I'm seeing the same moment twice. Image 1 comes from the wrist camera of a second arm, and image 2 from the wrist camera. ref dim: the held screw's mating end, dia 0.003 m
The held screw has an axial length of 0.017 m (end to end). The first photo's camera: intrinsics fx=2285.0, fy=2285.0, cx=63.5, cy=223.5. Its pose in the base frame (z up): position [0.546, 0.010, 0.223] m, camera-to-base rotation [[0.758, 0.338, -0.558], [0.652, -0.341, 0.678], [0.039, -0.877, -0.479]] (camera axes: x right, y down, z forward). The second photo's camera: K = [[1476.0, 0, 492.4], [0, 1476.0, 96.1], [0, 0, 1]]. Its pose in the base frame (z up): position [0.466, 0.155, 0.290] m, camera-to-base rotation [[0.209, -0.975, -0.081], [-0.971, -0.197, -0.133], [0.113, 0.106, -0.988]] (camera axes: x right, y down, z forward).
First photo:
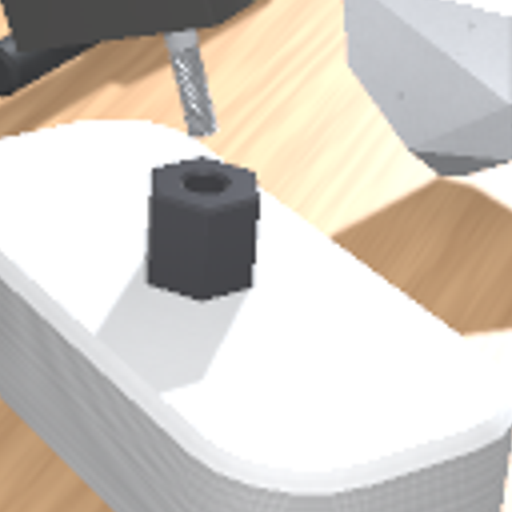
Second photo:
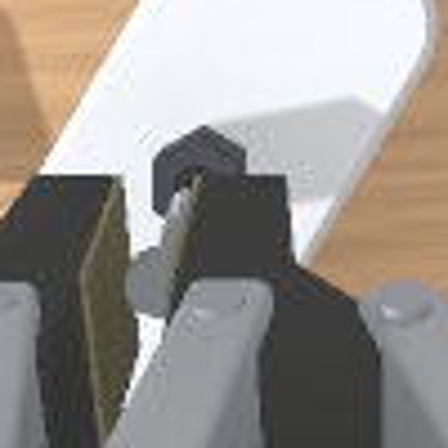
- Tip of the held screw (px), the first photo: [203, 134]
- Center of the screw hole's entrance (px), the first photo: [205, 181]
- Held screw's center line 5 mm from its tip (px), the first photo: [191, 82]
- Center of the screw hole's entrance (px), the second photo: [196, 186]
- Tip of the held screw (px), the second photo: [185, 201]
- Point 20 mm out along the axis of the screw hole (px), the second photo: [179, 221]
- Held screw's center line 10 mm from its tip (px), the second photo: [171, 252]
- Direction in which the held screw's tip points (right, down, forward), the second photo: [-0.04, -0.44, 0.89]
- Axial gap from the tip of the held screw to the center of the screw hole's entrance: 4.3 mm
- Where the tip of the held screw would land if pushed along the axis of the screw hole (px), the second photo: [189, 195]
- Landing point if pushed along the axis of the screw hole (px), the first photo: [200, 175]
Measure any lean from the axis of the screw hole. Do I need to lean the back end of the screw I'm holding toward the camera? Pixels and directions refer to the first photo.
Yes.
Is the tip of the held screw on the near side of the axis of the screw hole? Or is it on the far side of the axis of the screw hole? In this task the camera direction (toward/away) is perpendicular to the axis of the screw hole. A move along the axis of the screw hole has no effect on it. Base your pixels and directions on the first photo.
Far side
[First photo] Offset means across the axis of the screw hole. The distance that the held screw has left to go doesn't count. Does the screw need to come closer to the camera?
Yes.
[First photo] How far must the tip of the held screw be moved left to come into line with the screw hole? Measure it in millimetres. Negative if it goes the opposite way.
-0.5
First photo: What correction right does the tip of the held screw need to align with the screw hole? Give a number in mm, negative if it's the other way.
+0.5
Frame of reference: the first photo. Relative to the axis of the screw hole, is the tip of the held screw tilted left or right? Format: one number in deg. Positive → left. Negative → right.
-17
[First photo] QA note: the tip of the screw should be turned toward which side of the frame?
Left
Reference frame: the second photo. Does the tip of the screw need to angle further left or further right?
Further left
